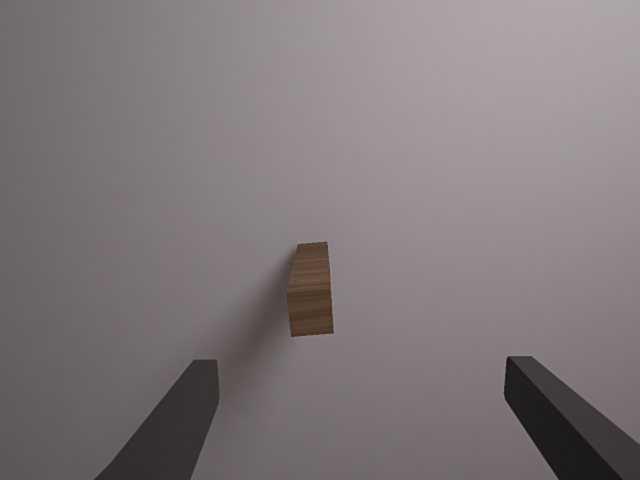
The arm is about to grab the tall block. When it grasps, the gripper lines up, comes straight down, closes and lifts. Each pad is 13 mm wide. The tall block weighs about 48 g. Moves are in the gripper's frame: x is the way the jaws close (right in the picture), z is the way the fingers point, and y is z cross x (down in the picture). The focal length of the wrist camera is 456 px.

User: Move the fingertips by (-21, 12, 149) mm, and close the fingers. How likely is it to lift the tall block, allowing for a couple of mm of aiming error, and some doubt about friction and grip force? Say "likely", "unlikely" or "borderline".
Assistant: borderline
